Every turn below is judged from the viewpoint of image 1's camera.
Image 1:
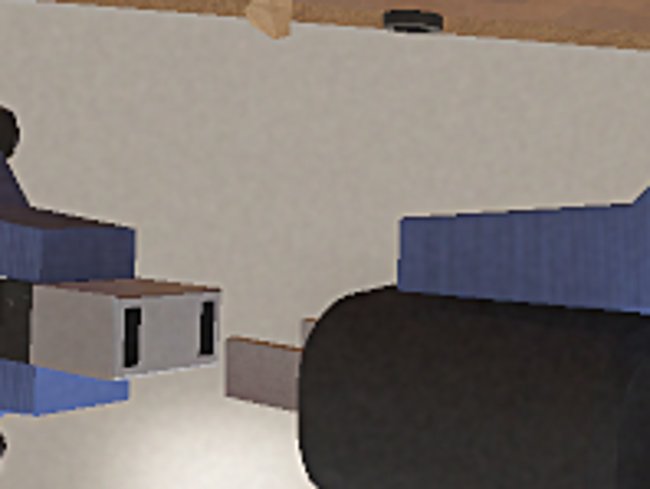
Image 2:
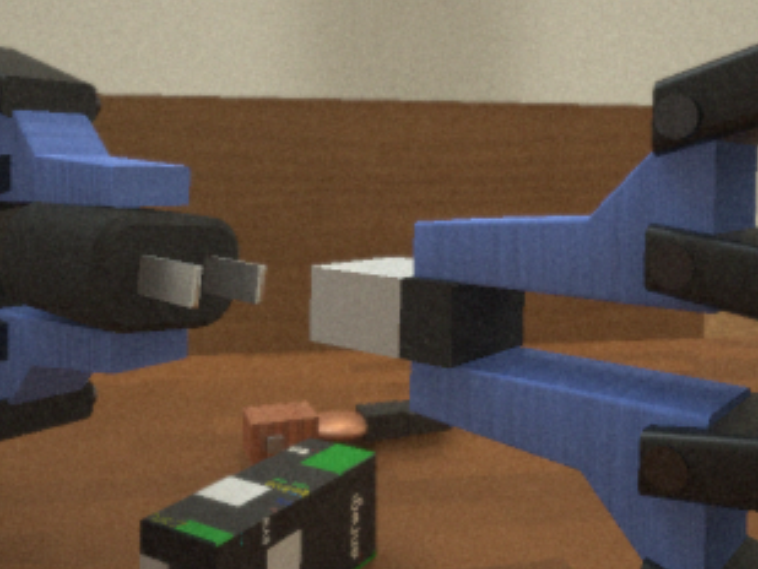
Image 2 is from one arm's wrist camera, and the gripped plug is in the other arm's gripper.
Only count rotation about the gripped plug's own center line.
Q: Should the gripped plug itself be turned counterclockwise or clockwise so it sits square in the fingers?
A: clockwise
